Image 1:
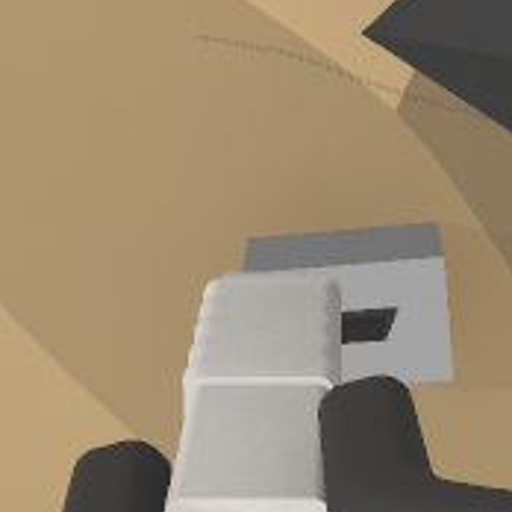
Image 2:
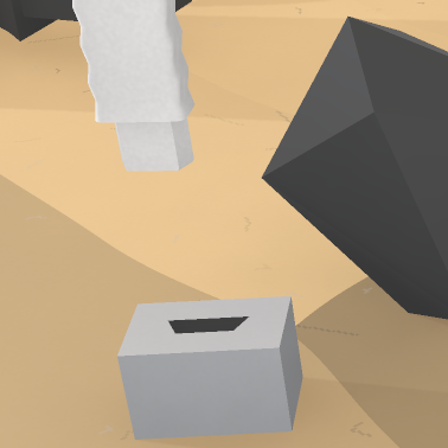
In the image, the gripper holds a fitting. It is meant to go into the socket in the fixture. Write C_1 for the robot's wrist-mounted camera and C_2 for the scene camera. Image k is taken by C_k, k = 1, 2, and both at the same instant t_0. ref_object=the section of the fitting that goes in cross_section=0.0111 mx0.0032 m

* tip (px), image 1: [276, 286]
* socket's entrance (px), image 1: [348, 327]
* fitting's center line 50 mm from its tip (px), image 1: [251, 492]
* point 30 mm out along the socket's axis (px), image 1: [349, 427]
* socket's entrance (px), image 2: [206, 325]
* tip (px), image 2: [155, 166]
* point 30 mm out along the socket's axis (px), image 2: [173, 141]
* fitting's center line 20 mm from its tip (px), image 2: [132, 40]
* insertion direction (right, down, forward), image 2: [0.04, 0.86, 0.51]
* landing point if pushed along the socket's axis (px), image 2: [177, 286]
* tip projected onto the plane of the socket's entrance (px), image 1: [282, 230]

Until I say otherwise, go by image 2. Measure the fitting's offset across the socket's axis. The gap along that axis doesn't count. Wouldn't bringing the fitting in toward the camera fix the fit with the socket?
Yes

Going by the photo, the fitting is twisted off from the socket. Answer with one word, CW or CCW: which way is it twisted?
CW

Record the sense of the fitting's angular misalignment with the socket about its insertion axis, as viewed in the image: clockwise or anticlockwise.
clockwise
